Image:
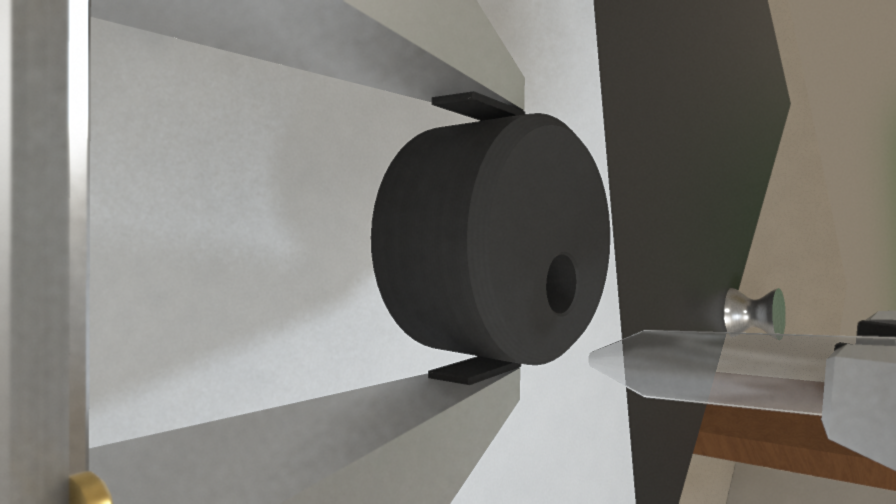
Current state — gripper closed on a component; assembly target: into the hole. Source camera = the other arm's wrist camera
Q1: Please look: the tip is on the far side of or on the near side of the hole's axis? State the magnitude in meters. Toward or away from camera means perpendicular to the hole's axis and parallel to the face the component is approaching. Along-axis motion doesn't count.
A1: Near side, 0.0082 m

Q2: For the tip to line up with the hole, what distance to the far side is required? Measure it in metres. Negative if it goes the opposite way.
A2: 0.0082

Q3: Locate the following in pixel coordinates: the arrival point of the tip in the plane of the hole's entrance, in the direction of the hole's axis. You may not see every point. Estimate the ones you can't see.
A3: [530, 350]

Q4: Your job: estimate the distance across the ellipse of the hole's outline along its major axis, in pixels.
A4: 59 px

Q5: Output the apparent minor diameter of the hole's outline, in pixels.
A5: 31 px

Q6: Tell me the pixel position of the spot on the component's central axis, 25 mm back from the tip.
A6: [781, 372]

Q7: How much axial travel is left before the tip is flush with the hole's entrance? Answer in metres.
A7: 0.0107 m

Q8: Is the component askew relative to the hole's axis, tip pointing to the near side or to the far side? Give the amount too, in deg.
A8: 0°

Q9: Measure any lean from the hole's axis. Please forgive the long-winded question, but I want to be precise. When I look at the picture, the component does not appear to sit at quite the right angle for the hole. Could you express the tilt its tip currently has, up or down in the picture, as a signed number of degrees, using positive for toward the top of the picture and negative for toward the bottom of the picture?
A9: -5°

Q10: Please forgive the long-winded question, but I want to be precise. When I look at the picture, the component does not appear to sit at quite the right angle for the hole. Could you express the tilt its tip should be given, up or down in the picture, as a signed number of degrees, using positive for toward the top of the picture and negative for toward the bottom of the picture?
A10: +5°

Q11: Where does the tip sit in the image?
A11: [592, 359]

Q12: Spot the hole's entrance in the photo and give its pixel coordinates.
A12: [563, 284]

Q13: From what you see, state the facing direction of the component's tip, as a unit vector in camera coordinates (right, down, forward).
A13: [-0.76, 0.06, 0.65]

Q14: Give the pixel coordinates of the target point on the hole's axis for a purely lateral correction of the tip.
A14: [623, 288]
